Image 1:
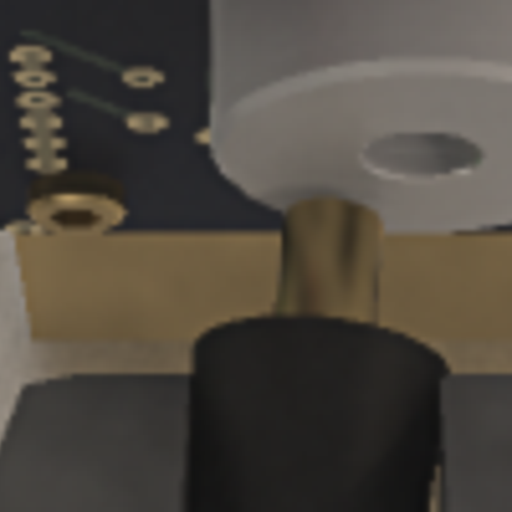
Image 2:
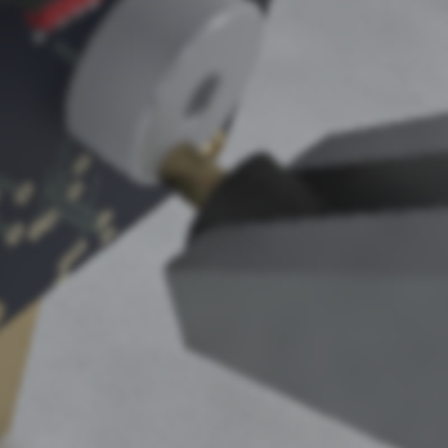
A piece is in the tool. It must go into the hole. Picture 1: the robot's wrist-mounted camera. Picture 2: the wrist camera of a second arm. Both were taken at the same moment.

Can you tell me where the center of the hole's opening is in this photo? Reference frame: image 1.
(420, 157)

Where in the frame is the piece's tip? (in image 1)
(333, 216)

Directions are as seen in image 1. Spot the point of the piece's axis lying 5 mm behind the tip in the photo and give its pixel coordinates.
(321, 354)

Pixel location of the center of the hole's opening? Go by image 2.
(203, 97)

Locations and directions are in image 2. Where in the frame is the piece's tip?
(173, 160)

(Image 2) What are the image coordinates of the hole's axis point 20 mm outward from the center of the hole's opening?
(444, 257)

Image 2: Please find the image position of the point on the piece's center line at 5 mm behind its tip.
(226, 202)

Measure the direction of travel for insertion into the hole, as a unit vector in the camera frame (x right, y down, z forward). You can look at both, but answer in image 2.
[-0.75, -0.50, 0.44]

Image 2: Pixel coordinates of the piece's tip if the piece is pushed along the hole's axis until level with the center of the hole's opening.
(166, 155)

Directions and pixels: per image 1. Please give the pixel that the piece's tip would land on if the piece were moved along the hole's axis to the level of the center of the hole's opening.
(333, 198)

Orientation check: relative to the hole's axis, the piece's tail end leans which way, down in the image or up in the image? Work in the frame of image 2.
Down

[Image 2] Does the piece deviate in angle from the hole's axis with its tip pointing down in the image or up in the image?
Up

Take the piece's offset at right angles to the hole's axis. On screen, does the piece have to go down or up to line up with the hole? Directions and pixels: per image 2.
Up

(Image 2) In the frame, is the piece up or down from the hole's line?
It's down from the line in the frame.

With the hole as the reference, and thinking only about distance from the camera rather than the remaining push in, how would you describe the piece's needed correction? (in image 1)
Closer to the camera

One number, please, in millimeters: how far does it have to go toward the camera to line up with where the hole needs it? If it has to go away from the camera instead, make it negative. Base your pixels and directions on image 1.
+3.7 mm
